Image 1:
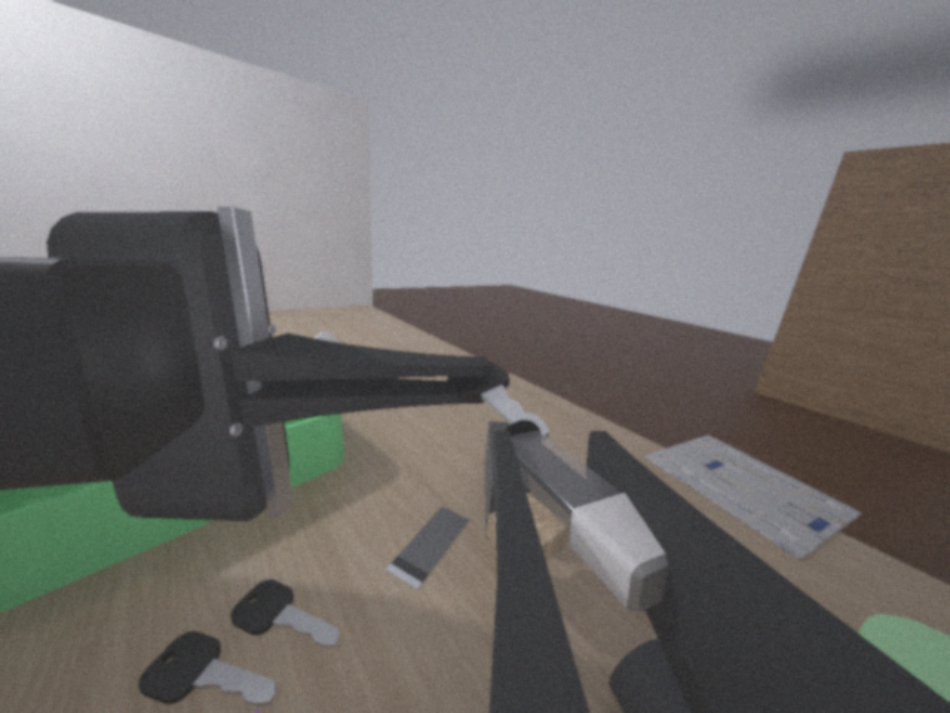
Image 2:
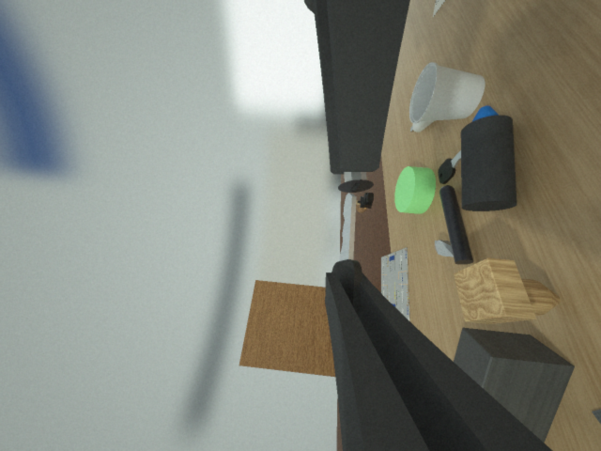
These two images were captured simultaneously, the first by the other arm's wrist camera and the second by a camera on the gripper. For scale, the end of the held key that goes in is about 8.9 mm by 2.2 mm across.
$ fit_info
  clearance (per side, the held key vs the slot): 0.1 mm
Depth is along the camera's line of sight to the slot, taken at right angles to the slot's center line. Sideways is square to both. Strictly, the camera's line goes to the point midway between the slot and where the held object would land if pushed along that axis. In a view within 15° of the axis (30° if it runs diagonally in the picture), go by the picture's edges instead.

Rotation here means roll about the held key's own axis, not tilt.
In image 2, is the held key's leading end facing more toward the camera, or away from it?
away

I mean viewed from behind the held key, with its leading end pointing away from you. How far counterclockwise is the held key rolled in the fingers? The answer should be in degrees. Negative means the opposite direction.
-15

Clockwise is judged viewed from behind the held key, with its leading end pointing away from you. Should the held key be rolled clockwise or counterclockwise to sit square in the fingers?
counterclockwise

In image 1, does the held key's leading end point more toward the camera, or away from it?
toward

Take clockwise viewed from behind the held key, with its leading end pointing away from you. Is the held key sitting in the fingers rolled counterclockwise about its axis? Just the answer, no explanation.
no

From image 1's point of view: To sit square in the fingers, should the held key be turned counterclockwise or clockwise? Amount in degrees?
clockwise, 15°
